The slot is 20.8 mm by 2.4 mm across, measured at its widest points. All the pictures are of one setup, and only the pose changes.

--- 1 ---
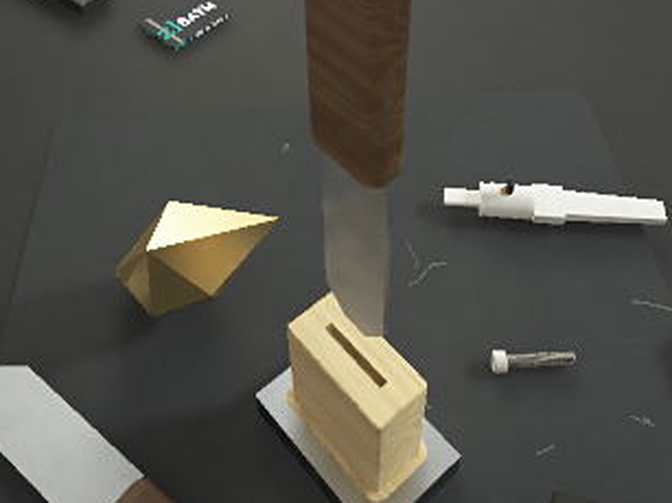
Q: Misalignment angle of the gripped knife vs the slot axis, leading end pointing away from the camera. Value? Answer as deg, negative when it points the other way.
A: 0.0
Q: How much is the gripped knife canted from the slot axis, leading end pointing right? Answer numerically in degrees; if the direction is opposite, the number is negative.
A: 0.0
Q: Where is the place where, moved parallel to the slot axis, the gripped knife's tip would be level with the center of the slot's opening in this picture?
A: (355, 354)

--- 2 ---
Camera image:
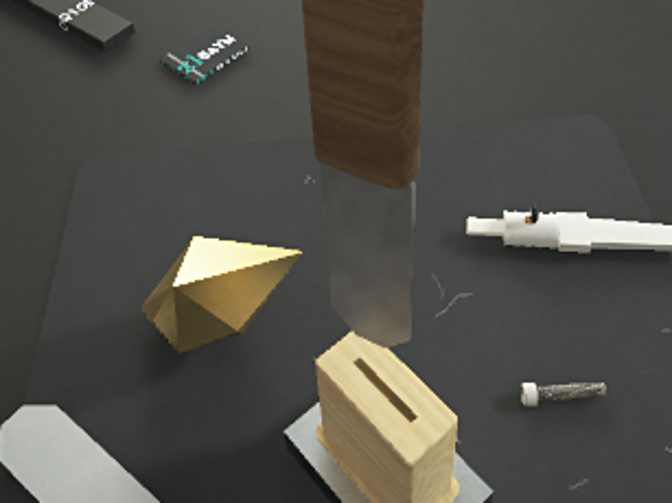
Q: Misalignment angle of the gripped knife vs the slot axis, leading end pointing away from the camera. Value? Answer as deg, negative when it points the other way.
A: 0.0
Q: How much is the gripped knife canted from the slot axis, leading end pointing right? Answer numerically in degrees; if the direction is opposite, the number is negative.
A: 0.0
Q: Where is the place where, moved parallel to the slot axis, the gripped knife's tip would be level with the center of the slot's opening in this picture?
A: (372, 384)

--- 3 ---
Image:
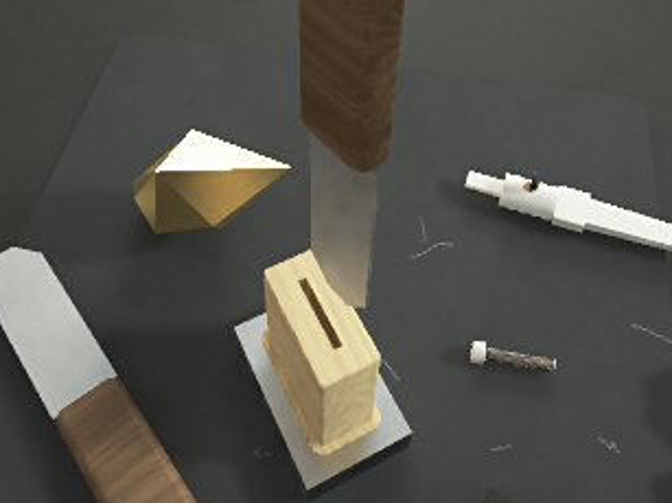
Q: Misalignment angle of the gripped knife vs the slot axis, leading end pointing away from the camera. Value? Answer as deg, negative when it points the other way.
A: 0.0
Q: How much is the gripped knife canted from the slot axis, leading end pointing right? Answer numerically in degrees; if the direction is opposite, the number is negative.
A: 0.0
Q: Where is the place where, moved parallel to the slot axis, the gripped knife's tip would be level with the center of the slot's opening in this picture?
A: (337, 315)

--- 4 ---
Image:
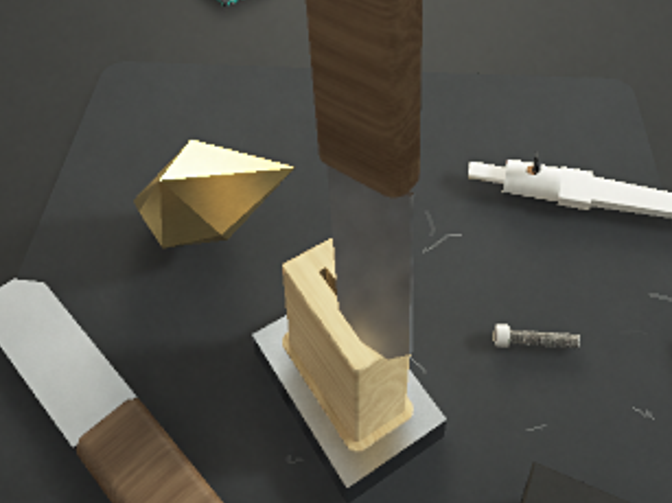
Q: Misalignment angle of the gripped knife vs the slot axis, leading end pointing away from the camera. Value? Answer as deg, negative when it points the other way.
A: -2.9
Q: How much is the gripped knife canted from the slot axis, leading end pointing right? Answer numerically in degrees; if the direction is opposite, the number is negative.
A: +2.1
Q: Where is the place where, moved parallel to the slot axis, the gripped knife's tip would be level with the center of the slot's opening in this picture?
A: (374, 358)

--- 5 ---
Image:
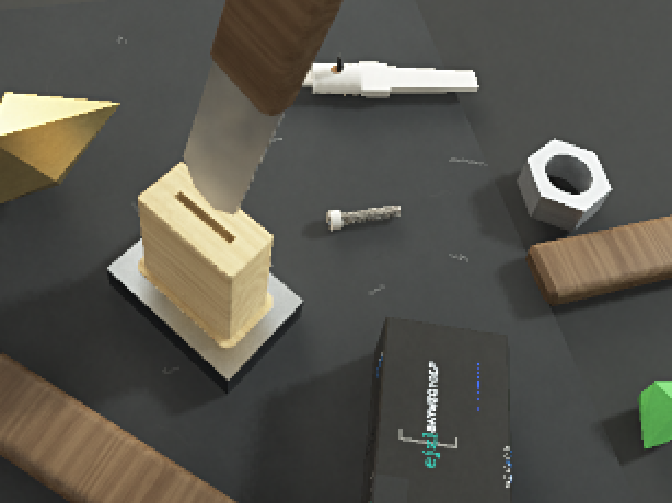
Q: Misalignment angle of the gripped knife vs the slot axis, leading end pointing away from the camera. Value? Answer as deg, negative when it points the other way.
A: +9.6
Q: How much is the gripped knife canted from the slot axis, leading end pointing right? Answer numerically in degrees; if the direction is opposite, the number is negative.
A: -9.1
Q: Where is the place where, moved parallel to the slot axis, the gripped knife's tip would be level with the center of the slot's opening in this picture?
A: (204, 217)

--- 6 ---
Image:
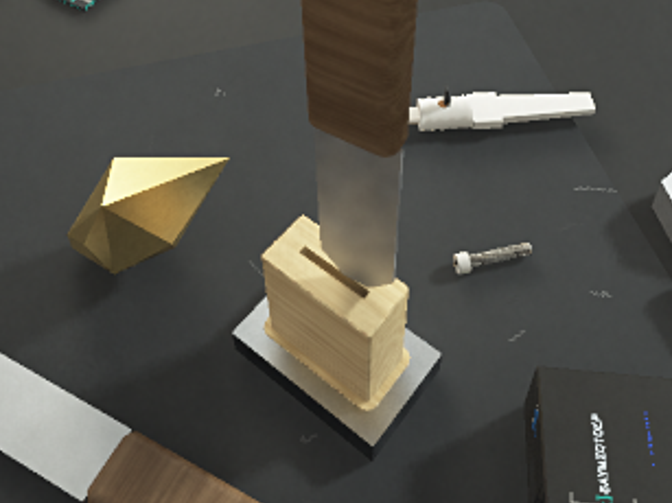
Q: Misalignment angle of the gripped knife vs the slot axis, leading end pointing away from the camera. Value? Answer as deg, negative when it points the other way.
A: +2.0
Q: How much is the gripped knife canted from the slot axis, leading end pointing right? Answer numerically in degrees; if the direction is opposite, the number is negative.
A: +0.1
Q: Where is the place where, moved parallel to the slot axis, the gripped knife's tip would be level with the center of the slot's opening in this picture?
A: (357, 280)

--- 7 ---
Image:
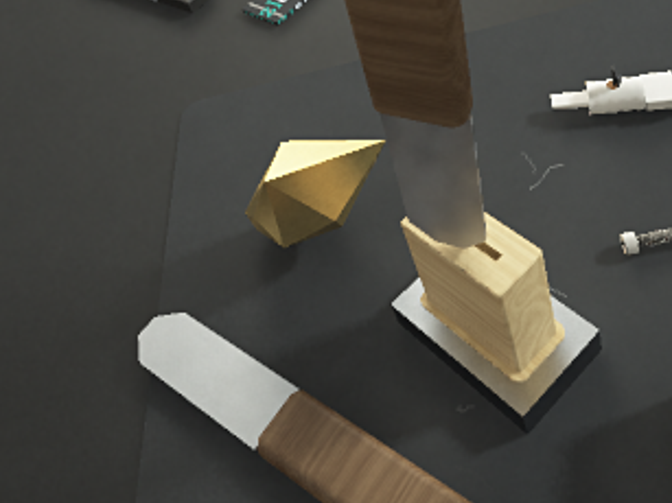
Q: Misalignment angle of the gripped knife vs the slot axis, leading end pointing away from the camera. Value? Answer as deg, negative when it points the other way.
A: +10.0
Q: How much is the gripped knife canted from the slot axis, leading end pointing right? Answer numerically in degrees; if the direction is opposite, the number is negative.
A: -2.8
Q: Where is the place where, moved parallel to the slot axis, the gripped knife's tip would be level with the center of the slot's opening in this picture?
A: (450, 245)
